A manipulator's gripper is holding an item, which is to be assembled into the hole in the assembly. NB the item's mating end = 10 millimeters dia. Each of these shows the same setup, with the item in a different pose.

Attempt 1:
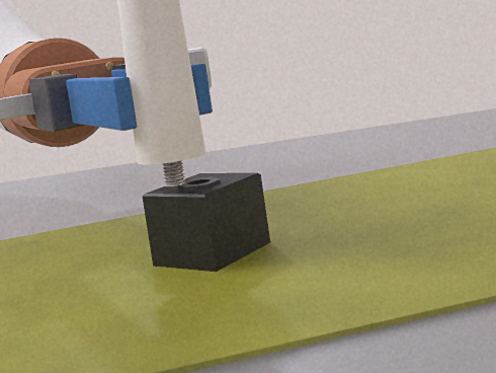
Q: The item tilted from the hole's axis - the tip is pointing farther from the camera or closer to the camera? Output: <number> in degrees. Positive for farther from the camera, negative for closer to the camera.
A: -0.9
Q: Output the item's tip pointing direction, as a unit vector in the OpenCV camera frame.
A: [0.14, 0.99, 0.07]

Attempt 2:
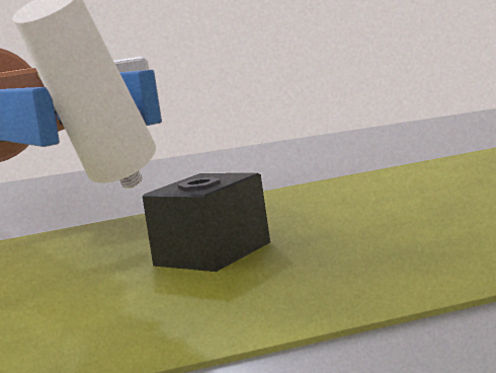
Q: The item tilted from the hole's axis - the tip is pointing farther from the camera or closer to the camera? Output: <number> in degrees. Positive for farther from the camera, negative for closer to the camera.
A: 22.3
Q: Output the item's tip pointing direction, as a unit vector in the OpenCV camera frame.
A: [0.33, 0.82, 0.46]

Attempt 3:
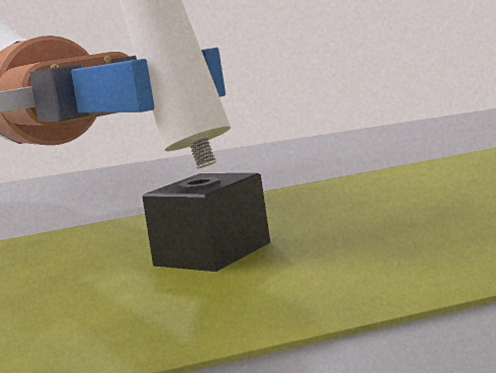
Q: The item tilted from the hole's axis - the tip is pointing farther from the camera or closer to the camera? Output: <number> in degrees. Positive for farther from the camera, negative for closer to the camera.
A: -15.8
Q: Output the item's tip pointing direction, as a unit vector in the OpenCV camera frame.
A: [0.33, 0.93, -0.18]

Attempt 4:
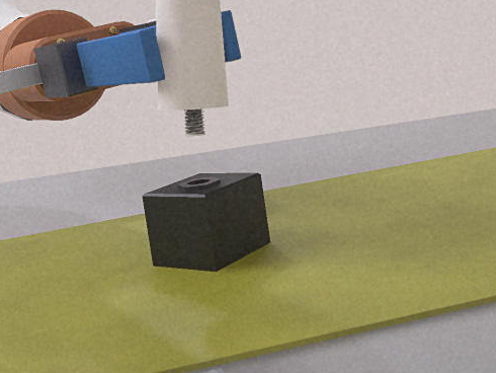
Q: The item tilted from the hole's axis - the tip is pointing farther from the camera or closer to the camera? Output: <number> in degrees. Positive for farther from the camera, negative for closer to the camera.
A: -2.2
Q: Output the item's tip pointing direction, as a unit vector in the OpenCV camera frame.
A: [0.05, 1.00, 0.04]

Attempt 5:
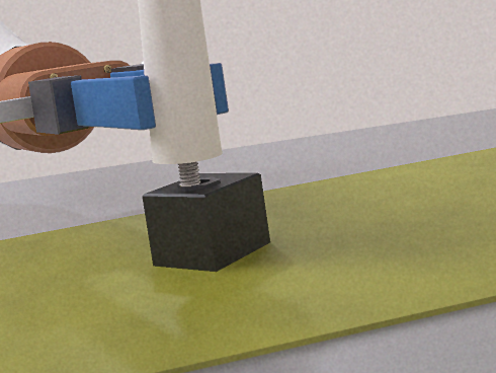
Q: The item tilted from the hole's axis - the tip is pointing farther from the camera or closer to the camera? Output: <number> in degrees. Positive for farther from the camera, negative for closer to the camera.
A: 0.4
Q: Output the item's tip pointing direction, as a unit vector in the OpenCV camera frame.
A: [0.11, 0.99, 0.09]

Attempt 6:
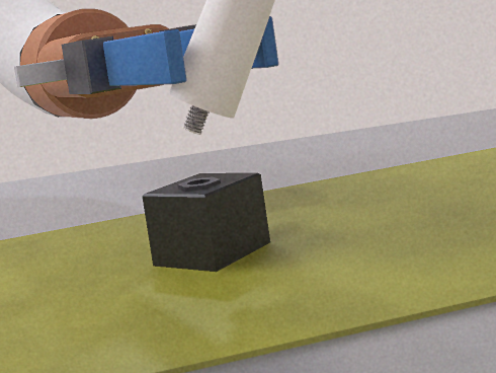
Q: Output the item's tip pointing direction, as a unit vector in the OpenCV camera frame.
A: [-0.36, 0.93, 0.07]

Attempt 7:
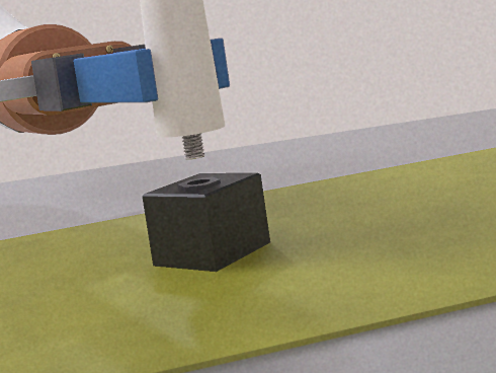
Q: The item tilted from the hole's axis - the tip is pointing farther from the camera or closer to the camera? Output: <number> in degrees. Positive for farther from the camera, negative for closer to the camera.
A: 0.0
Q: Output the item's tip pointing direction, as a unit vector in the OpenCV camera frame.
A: [0.14, 0.99, 0.08]
